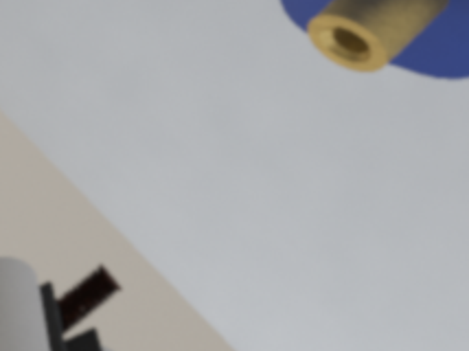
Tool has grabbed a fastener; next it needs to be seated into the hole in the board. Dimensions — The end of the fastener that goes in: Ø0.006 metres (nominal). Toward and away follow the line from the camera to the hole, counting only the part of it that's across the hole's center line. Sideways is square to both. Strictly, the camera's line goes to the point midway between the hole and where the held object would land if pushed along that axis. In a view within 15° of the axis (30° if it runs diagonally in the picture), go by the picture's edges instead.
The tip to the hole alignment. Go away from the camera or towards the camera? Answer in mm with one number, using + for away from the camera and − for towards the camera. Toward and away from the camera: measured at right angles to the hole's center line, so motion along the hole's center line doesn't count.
1
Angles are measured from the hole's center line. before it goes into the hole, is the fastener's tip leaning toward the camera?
yes
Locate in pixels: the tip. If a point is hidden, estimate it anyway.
[111, 276]
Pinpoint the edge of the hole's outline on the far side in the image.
[337, 52]
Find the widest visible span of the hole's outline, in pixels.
41 px
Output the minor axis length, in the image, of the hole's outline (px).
21 px
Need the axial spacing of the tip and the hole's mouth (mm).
61 mm
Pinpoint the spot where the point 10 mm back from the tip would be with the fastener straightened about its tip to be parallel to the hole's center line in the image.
[71, 314]
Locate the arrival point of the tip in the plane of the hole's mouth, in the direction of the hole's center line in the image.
[352, 47]
